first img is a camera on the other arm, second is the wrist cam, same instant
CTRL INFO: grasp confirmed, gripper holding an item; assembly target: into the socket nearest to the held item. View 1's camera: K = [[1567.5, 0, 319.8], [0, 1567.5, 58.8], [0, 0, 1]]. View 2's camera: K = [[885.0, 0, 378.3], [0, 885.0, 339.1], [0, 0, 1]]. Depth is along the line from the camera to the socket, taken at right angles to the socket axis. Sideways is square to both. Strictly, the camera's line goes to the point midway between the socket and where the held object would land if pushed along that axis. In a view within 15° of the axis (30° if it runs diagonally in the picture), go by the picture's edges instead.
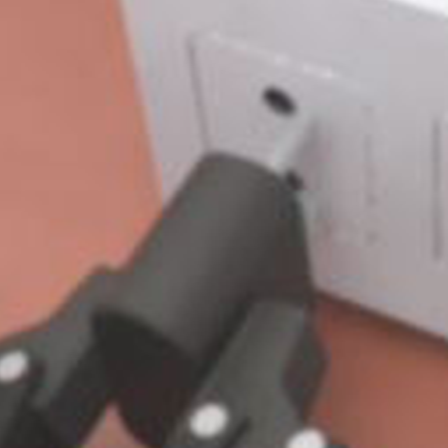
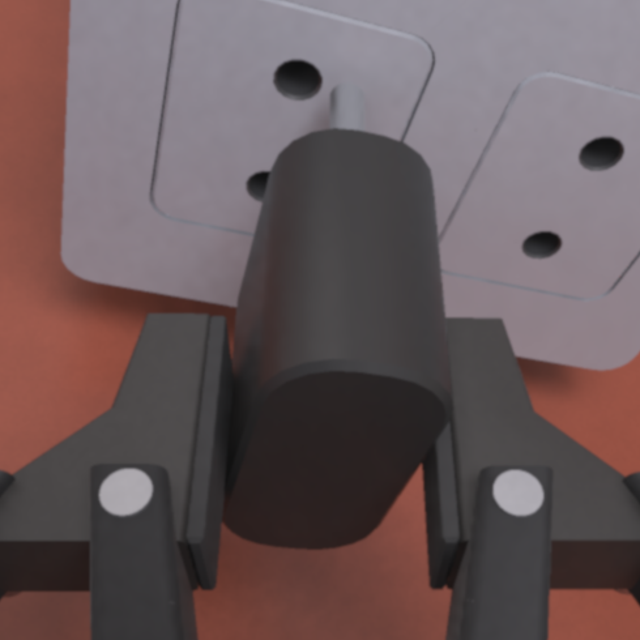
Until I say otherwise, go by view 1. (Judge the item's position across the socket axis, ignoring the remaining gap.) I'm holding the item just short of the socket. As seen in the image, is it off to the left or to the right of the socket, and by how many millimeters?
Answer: To the right, 5 mm
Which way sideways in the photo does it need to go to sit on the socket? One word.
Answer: left
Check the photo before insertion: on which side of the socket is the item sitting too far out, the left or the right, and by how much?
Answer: The right, 5 mm
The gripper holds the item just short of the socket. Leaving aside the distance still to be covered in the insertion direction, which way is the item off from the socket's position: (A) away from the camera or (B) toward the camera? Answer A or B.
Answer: B
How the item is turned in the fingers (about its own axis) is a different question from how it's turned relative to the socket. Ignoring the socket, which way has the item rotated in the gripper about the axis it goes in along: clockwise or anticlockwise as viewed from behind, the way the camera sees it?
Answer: clockwise
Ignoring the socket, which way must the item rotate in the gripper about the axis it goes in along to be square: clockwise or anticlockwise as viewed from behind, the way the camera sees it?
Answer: anticlockwise
